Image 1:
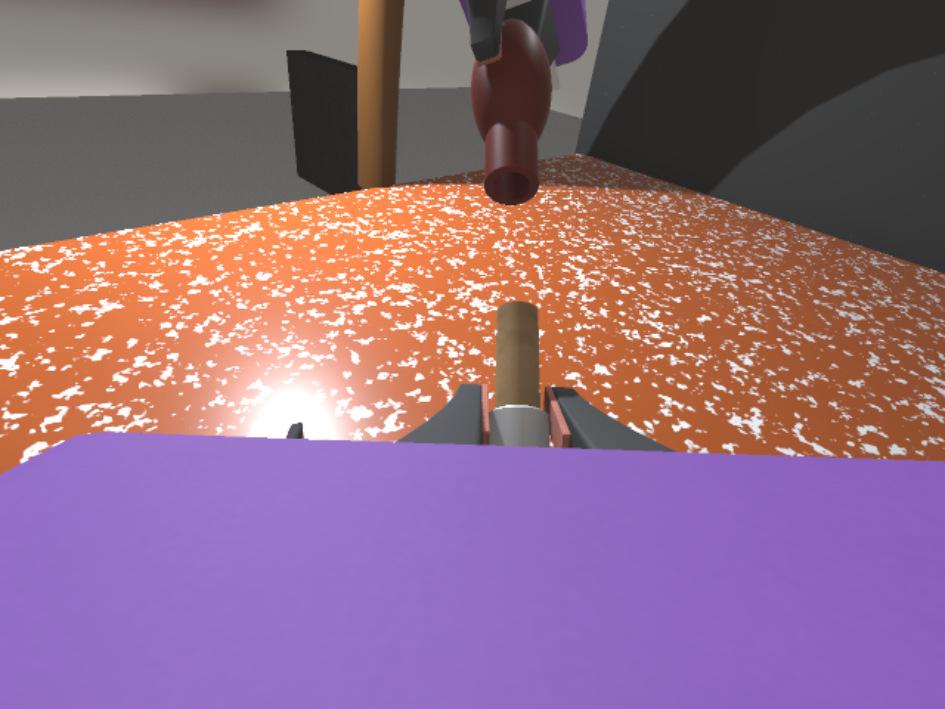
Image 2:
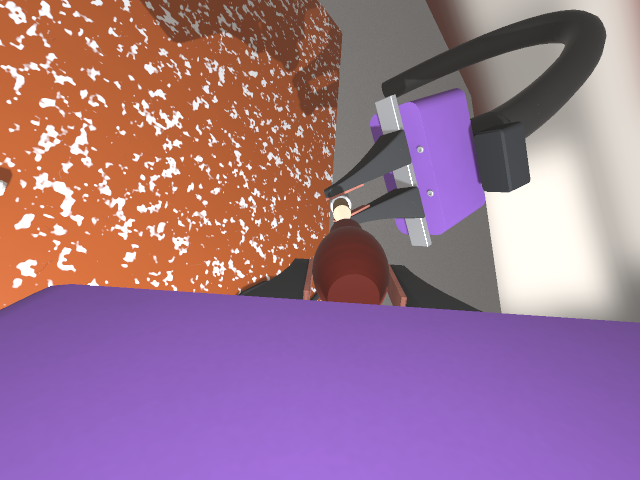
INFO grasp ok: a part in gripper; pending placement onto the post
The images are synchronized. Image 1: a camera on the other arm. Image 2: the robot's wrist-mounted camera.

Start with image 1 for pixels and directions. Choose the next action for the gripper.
Move the part 2 mm right. Then slide it straight on.

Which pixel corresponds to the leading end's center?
(511, 187)

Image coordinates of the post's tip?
(517, 311)

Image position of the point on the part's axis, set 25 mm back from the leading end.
(511, 128)

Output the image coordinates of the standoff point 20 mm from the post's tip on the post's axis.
(517, 249)

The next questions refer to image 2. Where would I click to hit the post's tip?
(342, 213)

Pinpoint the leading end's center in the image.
(346, 234)

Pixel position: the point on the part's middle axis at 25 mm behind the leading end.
(348, 250)

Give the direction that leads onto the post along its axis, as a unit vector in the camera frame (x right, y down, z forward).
[0.03, -0.27, 0.96]

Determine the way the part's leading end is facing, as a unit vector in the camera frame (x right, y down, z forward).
[0.04, -0.28, 0.96]

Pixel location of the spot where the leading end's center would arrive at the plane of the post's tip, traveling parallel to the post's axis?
(343, 216)

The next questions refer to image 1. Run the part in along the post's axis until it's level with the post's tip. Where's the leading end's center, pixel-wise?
(511, 311)

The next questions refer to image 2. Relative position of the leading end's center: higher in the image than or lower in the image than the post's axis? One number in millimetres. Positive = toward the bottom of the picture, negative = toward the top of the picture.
2

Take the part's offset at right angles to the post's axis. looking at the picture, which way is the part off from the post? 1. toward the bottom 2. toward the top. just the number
1
